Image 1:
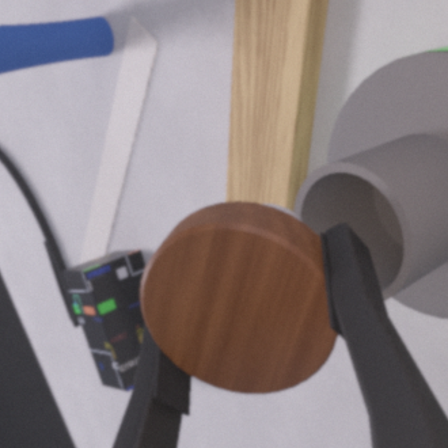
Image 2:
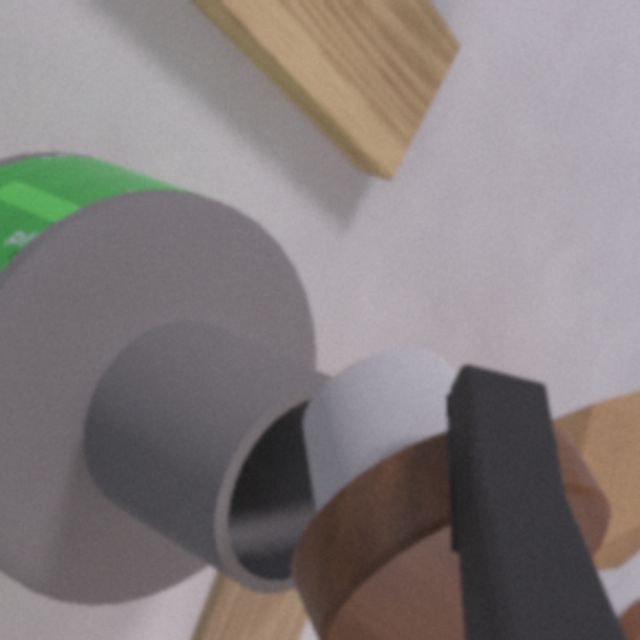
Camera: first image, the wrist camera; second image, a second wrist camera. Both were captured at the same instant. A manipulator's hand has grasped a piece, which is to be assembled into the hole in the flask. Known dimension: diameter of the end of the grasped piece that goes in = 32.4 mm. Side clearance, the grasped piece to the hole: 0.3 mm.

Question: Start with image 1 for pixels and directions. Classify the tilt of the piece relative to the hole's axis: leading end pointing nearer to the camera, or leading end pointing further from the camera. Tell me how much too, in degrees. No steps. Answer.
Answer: Further, 25 degrees
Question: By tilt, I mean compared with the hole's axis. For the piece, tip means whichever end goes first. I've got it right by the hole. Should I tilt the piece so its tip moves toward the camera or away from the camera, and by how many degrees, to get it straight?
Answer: Tip toward the camera, 25°
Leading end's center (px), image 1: [268, 245]
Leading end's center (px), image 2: [377, 403]
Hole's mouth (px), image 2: [306, 490]
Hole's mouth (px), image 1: [348, 236]
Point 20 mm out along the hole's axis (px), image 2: [394, 538]
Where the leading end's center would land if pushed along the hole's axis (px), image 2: [330, 381]
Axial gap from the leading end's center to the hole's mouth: 11 mm
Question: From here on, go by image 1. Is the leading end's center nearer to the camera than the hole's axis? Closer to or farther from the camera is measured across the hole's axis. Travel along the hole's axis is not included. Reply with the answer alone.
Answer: No
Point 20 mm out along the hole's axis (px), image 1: [296, 261]
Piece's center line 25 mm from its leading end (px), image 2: [443, 532]
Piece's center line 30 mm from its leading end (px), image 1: [241, 306]
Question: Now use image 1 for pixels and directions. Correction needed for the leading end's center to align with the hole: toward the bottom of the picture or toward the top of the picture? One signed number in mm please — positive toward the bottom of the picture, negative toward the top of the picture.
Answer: 7
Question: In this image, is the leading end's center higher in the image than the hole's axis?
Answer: Yes
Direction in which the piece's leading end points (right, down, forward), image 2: [-0.42, -0.80, 0.42]
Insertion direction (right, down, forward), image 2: [-0.77, -0.39, 0.51]
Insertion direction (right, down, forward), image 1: [0.69, -0.36, 0.63]
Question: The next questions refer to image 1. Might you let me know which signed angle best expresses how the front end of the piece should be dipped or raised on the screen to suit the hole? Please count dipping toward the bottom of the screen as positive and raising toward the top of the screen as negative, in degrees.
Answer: +20°
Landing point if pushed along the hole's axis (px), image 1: [295, 233]
